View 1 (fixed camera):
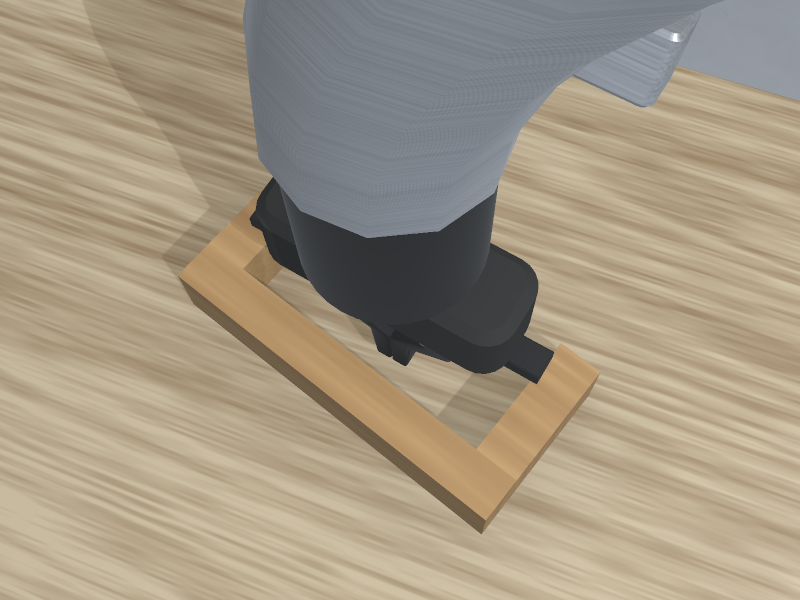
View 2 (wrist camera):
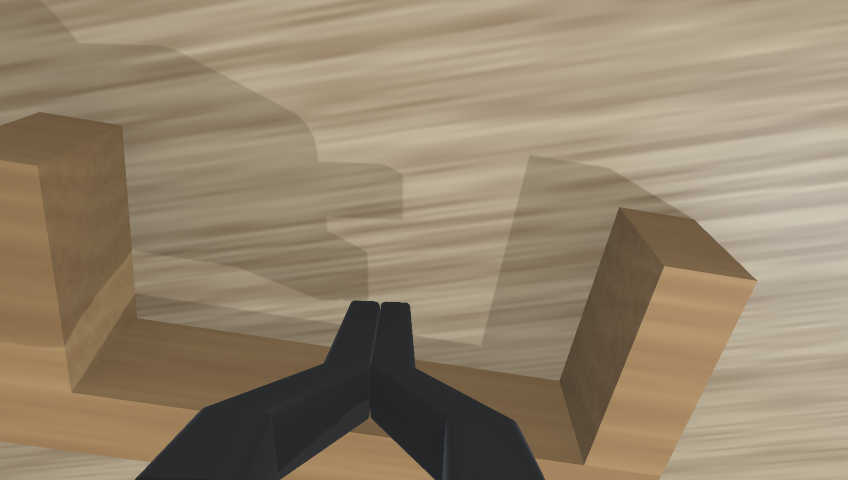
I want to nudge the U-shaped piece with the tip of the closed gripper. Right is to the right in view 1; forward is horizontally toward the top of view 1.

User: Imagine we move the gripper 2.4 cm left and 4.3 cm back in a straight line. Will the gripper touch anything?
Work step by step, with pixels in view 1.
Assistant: Path of the gripper's tip: (400, 343) to (330, 462)
Height above the table: 1.3 cm to 1.3 cm
After 1.0 cm, a finger hits the U-shaped piece at (357, 358).
Answer: Yes
